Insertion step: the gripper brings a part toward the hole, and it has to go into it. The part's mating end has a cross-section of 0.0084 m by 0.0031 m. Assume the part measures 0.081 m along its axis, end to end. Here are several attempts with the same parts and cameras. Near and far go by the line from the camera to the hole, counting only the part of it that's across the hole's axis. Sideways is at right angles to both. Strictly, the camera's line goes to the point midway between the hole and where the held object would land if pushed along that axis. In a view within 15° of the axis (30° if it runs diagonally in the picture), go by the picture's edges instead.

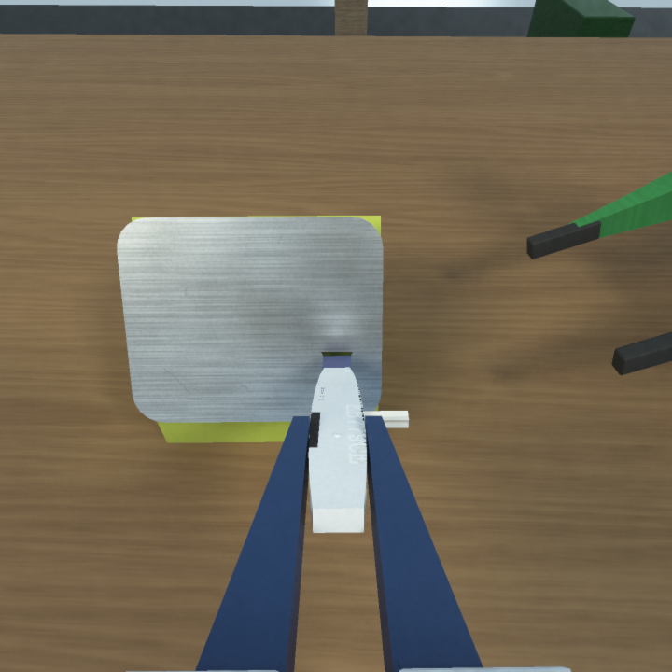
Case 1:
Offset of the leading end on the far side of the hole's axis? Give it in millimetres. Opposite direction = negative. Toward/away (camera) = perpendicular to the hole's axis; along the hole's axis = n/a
0
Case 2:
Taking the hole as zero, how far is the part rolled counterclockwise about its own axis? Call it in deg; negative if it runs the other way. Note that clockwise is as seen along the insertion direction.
0
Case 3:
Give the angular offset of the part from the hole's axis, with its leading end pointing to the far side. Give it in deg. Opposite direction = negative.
0
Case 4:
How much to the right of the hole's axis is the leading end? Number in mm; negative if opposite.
0
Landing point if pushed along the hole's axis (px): (336, 358)

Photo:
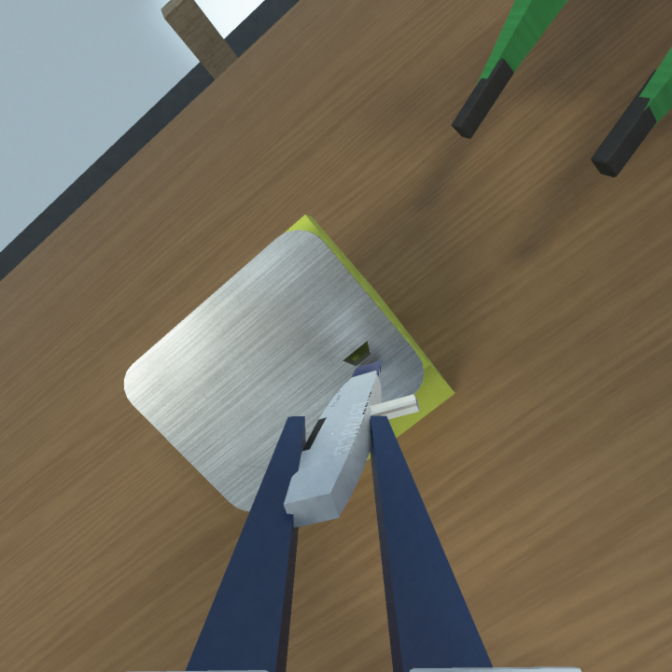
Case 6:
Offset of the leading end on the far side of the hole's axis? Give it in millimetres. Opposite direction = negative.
4
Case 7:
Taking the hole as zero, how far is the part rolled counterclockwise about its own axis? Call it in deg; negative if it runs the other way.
-21
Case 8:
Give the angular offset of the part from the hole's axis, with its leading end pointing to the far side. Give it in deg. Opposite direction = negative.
5
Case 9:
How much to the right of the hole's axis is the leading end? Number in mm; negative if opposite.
3
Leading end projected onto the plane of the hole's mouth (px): (370, 366)

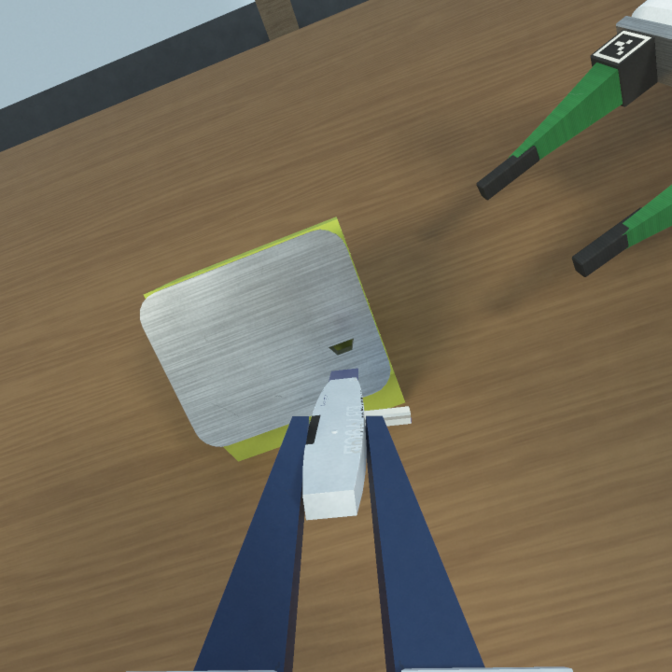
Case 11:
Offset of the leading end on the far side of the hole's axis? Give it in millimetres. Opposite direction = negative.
0
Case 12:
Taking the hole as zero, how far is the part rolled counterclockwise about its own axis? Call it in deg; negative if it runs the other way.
-14
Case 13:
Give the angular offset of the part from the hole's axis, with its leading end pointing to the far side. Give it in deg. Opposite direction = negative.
7
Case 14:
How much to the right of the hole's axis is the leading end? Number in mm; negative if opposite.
0
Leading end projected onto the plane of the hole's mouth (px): (343, 347)

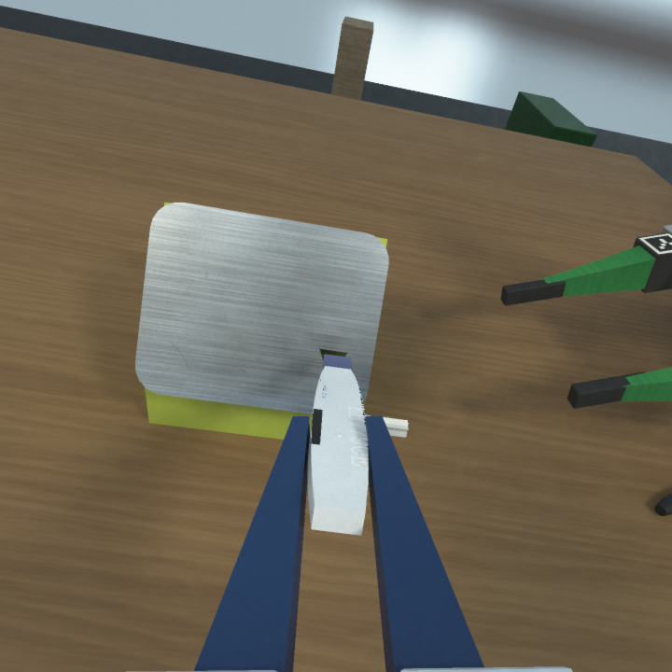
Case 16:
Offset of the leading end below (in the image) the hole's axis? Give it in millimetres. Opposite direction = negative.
-2
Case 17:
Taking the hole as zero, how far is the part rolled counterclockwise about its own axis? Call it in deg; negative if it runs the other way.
1
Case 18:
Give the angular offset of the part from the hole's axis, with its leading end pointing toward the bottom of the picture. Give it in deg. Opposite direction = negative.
-6
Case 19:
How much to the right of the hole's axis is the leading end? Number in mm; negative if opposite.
0
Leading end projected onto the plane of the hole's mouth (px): (333, 351)

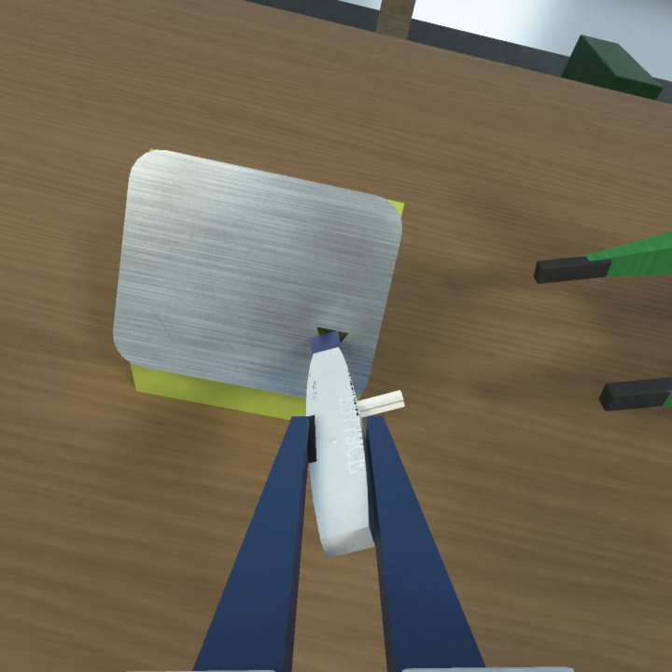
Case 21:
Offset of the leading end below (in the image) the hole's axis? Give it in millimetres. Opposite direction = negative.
1
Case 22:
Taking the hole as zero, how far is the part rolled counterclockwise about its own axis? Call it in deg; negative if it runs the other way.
26
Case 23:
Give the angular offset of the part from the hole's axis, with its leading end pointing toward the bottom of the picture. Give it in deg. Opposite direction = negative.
-8
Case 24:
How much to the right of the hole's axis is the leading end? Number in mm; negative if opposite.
-2
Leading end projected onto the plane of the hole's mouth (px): (325, 338)

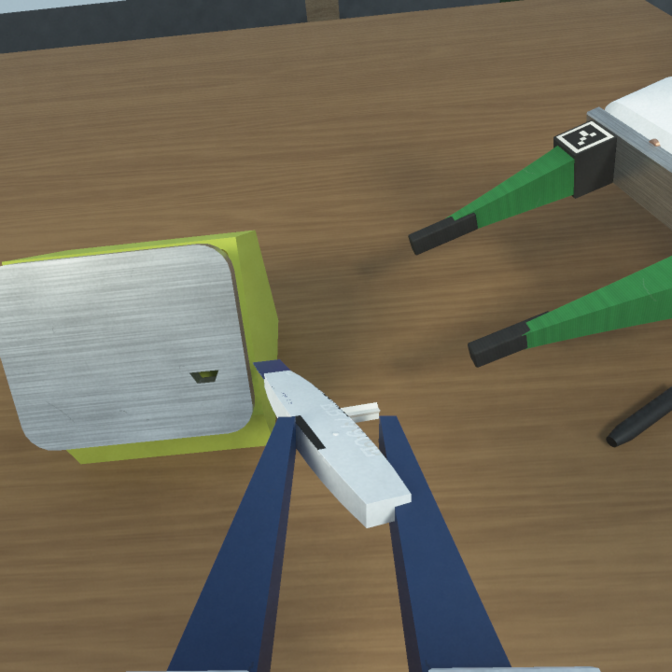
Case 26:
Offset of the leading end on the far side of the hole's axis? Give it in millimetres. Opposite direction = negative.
-19
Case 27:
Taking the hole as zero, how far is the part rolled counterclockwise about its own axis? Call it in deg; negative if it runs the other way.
-6
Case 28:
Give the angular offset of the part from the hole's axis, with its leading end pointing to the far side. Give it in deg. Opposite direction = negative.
13
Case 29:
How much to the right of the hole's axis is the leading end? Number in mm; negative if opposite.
15
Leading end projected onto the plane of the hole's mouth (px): (271, 352)

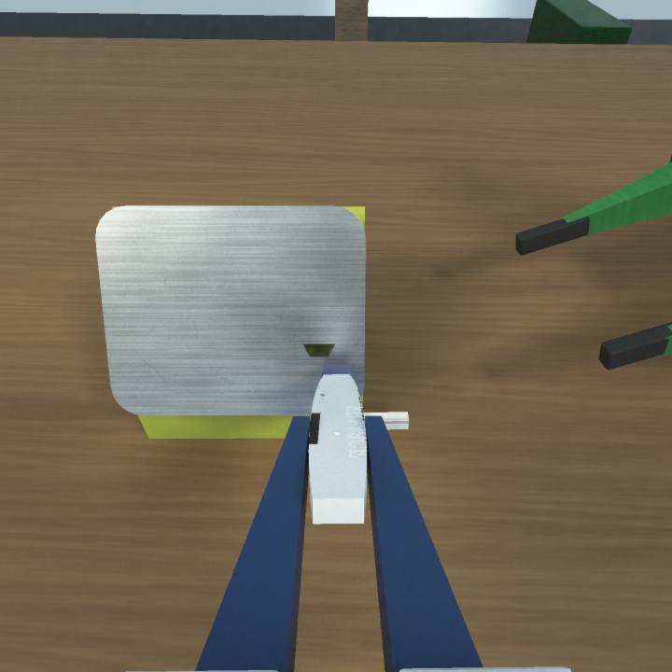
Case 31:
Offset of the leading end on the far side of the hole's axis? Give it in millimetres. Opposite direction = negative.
5
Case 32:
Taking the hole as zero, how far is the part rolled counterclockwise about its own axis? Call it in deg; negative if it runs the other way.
0
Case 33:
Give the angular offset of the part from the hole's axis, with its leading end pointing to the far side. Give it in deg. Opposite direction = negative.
2
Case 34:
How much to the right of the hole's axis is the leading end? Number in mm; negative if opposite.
6
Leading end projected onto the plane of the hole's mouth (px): (336, 368)

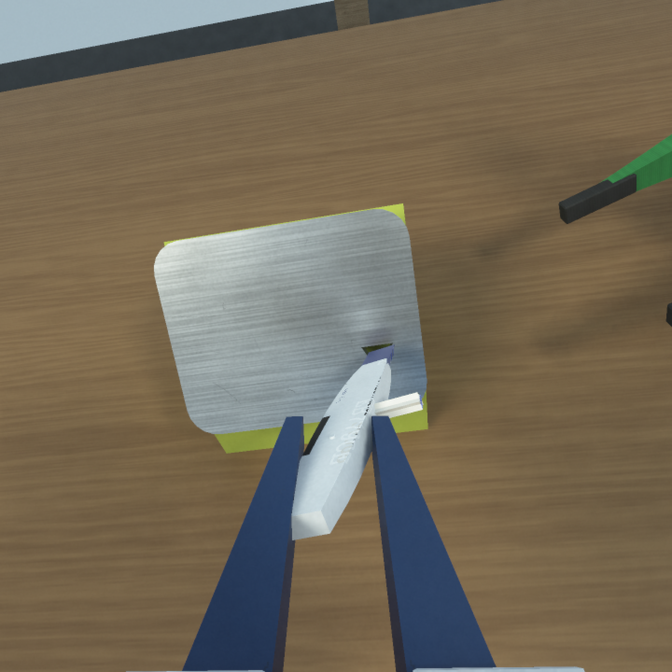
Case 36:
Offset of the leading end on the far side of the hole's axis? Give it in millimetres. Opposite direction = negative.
-1
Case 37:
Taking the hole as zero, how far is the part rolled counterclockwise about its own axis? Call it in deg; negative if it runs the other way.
12
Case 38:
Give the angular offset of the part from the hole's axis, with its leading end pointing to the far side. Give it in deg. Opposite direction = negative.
-1
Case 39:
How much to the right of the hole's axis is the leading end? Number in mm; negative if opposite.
2
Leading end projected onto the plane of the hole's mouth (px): (383, 348)
